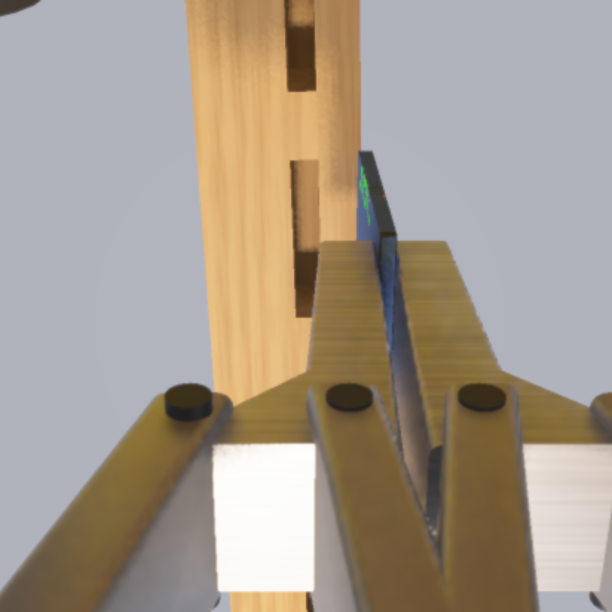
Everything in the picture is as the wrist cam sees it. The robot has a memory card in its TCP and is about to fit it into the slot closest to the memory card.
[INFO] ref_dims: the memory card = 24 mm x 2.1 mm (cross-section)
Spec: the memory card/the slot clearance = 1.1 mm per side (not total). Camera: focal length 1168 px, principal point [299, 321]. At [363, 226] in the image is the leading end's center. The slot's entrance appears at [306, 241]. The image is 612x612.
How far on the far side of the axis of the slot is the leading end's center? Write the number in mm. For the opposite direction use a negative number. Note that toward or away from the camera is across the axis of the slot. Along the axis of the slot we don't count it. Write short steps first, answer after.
Leading end at [363, 226], slot at [306, 241]
Gap along the axis ≈ 0.2 mm
Pushed straight in, it lands at [363, 225]
Its miss has a component of 11.8 px closer to the camera
Scale that way ≈ 6.07 px/mm
Offset = 11.8 / 6.07 = 1.9 mm
Answer: -1.9

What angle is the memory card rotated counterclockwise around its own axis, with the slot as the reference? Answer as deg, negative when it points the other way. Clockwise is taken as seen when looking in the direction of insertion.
-2

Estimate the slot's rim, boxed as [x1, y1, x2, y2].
[289, 159, 322, 317]

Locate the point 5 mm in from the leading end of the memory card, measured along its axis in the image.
[366, 239]

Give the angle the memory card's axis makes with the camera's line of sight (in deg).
23

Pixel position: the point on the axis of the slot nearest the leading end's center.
[306, 241]

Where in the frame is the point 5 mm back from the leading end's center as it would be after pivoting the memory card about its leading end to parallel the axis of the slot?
[364, 239]

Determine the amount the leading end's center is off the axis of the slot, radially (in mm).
9.0
